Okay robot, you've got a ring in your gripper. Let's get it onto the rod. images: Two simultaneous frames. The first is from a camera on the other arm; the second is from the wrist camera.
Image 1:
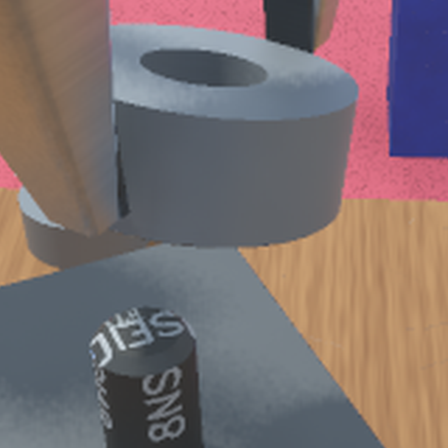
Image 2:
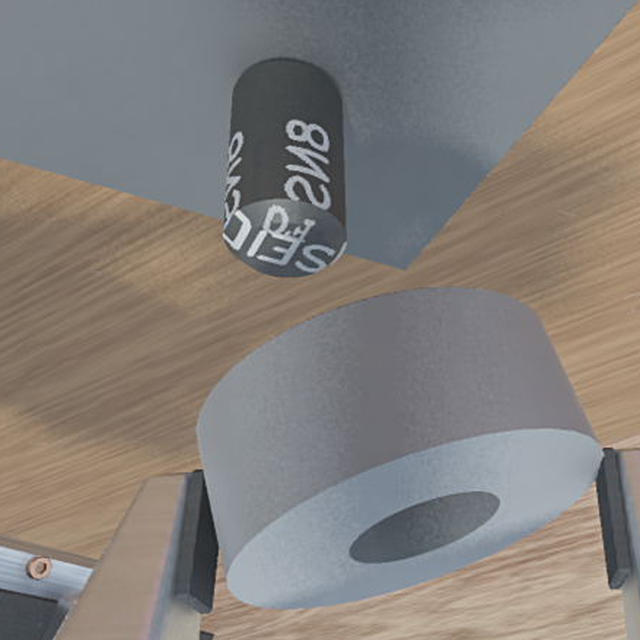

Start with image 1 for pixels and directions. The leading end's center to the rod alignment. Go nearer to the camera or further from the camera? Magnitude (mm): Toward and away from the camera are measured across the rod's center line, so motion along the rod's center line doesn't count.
6.5 mm nearer
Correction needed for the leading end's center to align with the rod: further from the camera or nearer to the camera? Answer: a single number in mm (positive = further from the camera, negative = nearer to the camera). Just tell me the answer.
-6.5
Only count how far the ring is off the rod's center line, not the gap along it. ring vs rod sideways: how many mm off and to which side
9.4 mm, right
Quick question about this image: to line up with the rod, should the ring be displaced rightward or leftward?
It should be displaced leftward.
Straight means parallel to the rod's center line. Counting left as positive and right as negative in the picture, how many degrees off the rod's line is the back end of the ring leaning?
-9°
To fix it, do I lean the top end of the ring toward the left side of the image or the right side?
Left side
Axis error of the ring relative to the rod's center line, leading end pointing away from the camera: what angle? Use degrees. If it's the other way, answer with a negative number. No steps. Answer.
-11
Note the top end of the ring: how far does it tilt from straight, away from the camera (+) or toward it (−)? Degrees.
11°
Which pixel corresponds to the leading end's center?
[193, 185]
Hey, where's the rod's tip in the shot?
[142, 331]
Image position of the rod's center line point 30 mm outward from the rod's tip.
[121, 158]
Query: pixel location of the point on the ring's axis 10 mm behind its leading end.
[199, 118]
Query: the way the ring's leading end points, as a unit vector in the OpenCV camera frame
[-0.16, 0.87, 0.46]
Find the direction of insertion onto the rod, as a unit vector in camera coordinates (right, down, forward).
[-0.04, 0.76, 0.64]
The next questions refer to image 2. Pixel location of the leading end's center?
[381, 397]
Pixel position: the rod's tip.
[286, 251]
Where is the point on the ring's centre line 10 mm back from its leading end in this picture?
[406, 471]
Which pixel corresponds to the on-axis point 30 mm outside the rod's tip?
[282, 468]
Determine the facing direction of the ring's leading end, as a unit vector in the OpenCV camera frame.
[-0.35, -0.82, 0.45]
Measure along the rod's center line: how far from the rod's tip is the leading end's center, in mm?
20.8 mm
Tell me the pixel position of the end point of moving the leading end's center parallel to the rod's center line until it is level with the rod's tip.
[374, 258]
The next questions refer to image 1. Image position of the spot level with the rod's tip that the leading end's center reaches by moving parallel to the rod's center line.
[201, 299]
